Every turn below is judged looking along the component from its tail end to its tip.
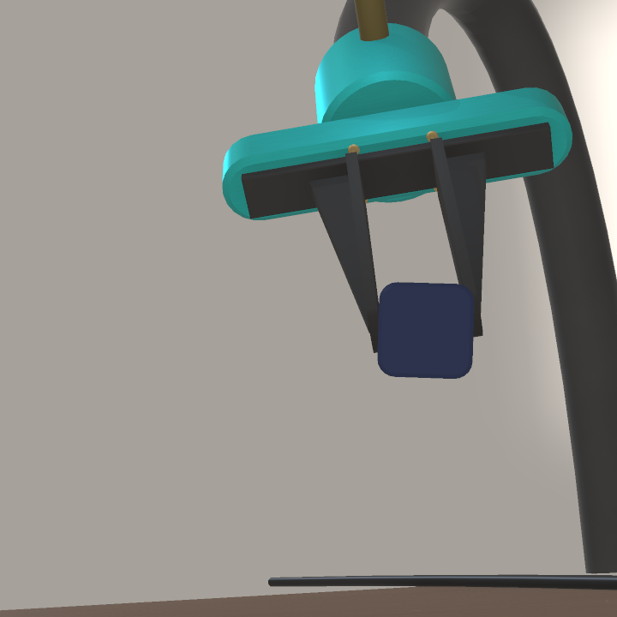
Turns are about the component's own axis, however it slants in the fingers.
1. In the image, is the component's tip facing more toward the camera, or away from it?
Toward
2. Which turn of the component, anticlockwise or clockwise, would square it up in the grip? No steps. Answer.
Clockwise
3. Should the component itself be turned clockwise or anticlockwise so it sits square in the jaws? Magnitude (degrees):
11 degrees clockwise
